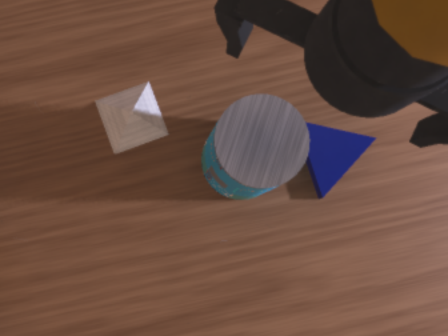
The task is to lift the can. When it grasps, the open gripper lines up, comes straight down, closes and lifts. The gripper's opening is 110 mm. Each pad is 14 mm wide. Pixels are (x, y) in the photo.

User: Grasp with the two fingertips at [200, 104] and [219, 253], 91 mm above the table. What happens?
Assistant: A finger catches its edge, and pushes it aside.
